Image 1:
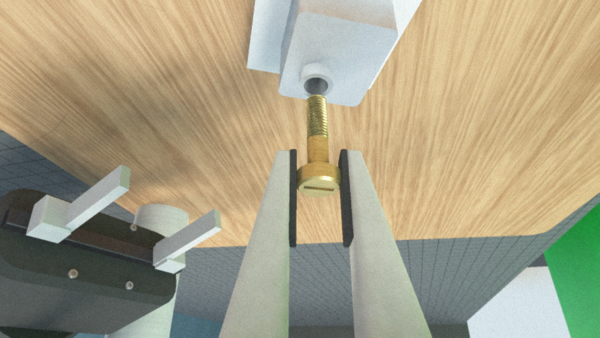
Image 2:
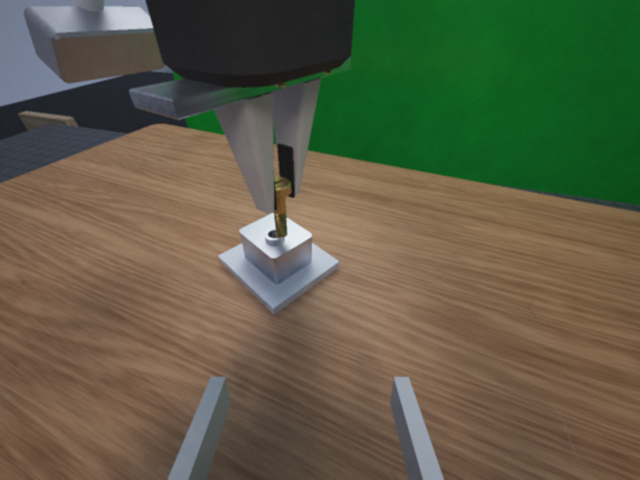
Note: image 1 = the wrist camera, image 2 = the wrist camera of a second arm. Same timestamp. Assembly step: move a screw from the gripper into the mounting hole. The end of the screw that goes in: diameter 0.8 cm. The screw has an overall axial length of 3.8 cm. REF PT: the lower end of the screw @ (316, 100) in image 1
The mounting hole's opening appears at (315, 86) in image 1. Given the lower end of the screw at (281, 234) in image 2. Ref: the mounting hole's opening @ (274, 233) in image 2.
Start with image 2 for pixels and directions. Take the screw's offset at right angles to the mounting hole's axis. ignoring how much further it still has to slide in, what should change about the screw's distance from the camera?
make it farther

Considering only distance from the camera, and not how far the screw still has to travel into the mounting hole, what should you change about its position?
Move it farther from the camera

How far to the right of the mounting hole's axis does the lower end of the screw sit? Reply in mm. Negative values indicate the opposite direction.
5
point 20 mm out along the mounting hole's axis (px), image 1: (316, 130)
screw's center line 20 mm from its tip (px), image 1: (317, 144)
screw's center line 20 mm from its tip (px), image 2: (279, 208)
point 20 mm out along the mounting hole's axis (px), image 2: (271, 208)
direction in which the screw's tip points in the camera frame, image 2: [-0.02, 0.77, 0.63]
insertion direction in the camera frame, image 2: [-0.01, 0.77, 0.64]
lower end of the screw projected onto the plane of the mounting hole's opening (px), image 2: (282, 236)
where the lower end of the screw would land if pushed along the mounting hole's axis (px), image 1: (316, 96)
